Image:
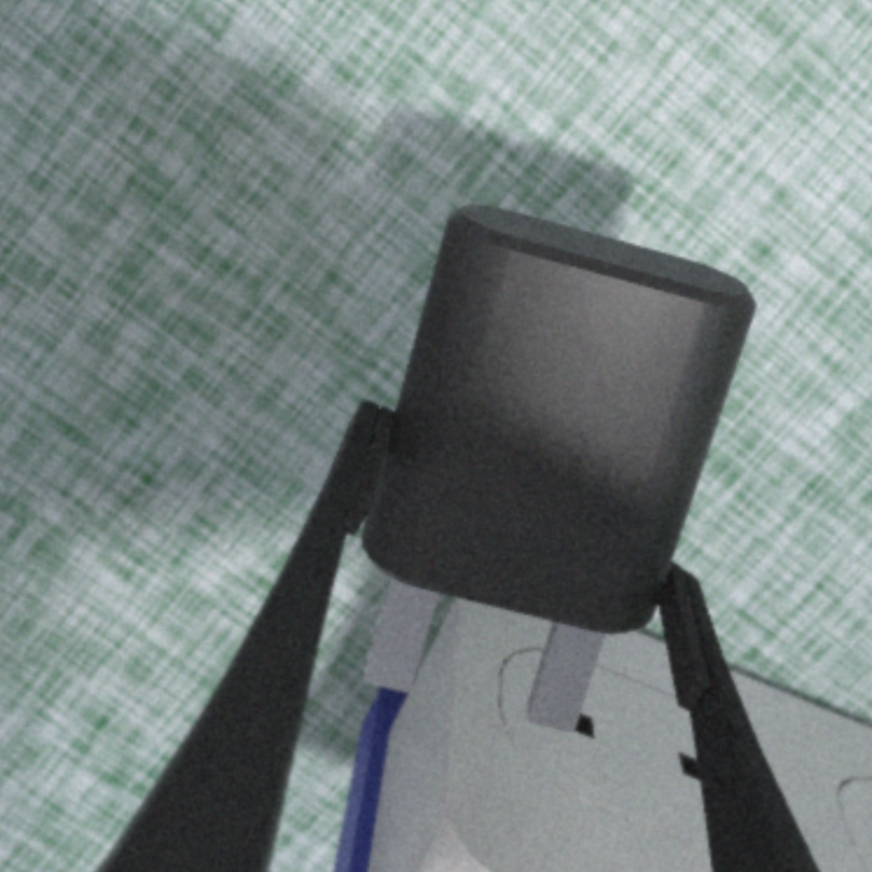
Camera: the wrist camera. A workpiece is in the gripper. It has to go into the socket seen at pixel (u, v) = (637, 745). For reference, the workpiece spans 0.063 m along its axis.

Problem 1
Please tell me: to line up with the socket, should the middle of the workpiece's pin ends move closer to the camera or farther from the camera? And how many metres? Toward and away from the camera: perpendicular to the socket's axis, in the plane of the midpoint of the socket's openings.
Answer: farther, 0.0272 m

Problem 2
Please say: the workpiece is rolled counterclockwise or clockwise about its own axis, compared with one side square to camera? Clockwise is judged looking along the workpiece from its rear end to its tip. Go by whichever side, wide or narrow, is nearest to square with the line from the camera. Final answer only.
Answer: counterclockwise
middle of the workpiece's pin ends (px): (468,700)
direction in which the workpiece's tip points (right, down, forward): [-0.27, 0.94, 0.21]
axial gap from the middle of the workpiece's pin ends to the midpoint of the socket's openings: 0.0083 m
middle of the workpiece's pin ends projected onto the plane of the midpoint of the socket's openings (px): (443,751)
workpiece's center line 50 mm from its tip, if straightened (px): (634,371)
